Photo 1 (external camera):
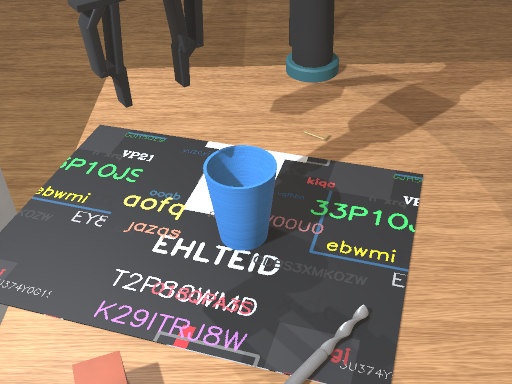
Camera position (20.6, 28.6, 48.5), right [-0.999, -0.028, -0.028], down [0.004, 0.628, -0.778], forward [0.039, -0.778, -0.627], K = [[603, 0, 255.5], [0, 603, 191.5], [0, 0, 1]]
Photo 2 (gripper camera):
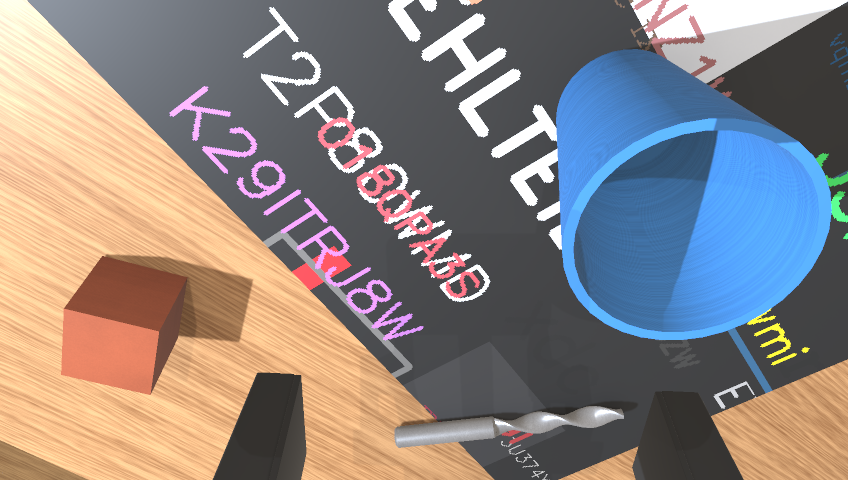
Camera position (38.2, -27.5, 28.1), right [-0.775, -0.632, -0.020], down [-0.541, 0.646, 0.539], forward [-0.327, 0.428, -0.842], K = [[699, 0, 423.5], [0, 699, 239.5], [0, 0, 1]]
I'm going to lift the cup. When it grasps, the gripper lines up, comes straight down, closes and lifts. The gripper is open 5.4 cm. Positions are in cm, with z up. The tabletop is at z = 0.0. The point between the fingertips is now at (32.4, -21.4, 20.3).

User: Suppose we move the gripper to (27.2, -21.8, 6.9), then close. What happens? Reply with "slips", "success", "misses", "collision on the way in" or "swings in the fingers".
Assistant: success

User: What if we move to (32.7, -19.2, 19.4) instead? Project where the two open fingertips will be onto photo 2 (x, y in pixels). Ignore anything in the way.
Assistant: (229, 434) and (527, 448)

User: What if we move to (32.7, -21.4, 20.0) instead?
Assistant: (289, 393) and (625, 409)
